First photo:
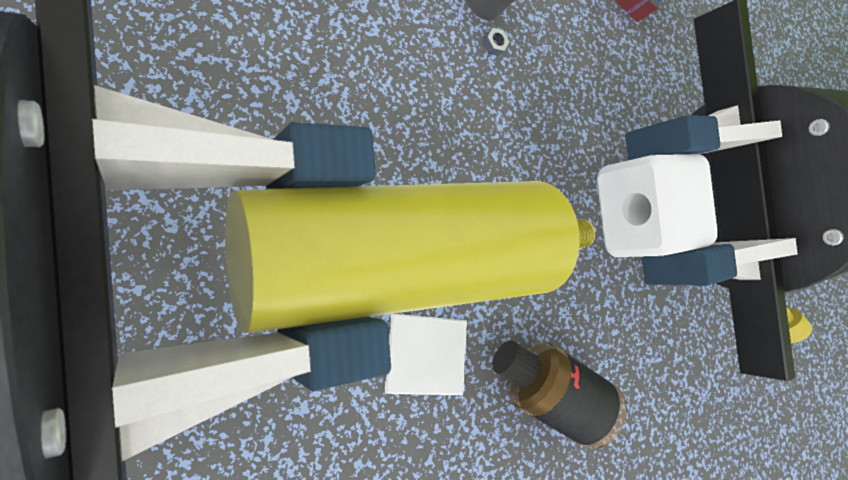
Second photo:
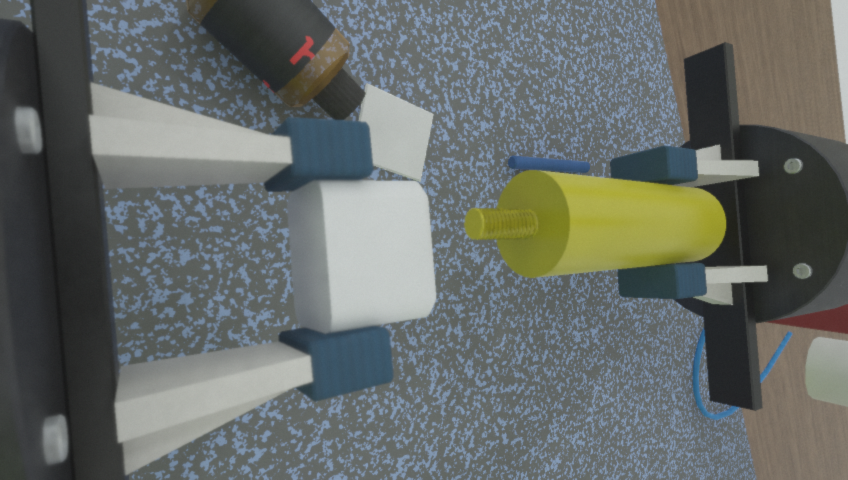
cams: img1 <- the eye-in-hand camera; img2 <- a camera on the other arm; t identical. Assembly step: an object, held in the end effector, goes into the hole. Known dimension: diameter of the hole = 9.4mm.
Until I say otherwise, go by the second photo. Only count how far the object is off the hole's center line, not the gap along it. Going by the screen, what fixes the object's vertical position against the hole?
Bring it lower
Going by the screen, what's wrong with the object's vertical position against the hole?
It's high
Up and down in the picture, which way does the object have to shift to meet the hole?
Down
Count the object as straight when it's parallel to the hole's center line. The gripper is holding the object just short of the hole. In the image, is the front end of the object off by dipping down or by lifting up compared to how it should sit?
up
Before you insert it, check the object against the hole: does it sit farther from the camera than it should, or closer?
Farther
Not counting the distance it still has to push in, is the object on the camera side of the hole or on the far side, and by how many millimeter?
On the far side, 4 mm.
